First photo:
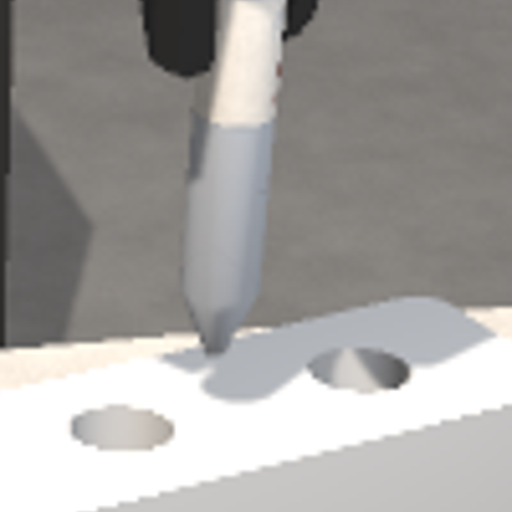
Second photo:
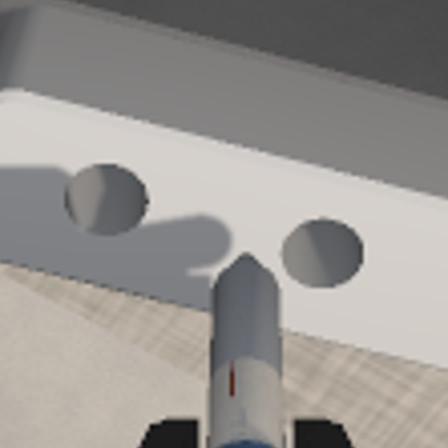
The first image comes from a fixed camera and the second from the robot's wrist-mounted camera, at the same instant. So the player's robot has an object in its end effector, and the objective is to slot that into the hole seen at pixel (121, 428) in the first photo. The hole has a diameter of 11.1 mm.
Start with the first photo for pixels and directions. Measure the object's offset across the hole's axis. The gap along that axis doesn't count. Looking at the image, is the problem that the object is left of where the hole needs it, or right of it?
It's right of it.
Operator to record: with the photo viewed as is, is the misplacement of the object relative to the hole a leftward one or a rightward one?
Rightward
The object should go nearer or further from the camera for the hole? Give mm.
Nearer, 5.6 mm.
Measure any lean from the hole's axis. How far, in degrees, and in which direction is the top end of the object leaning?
2° to the right
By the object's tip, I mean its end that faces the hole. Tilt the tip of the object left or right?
Right
